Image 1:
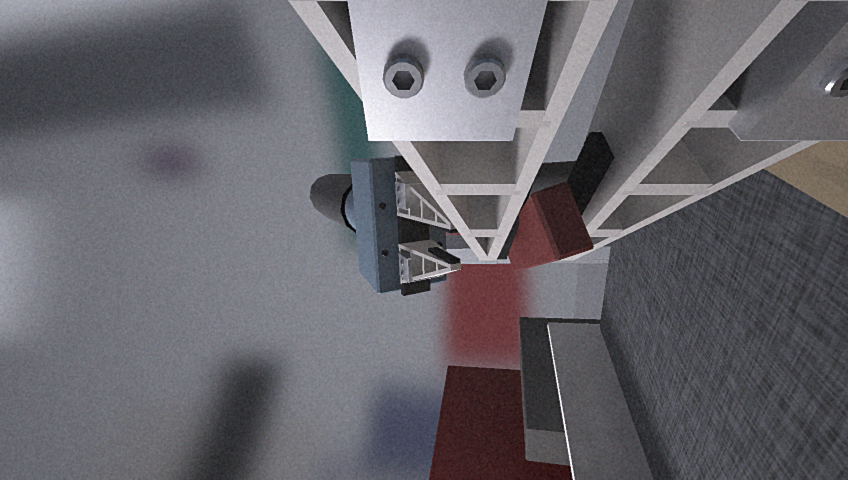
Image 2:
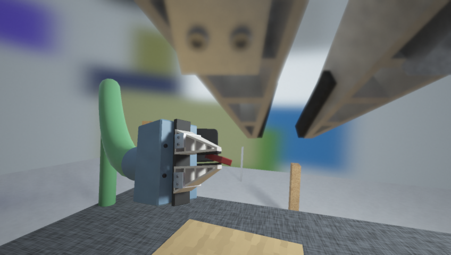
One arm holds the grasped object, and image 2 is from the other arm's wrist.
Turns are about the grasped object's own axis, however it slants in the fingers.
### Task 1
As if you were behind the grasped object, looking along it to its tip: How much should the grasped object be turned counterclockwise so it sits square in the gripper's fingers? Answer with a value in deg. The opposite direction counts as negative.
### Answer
-18.4
